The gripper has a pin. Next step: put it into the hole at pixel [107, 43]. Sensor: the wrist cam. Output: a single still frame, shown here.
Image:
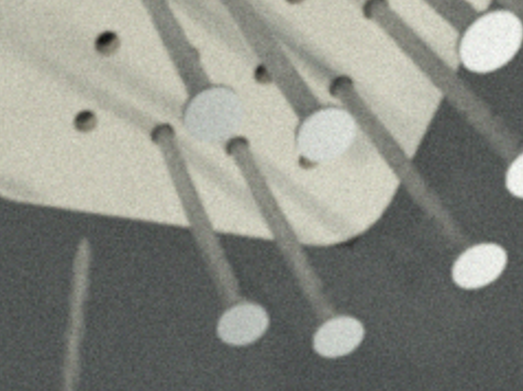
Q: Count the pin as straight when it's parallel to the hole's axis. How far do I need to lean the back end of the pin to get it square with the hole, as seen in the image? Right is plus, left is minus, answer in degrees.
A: 11°
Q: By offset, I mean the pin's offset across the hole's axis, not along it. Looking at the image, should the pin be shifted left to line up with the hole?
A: No
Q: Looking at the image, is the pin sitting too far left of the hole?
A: Yes
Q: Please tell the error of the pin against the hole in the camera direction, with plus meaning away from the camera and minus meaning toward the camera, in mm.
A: +23.8 mm
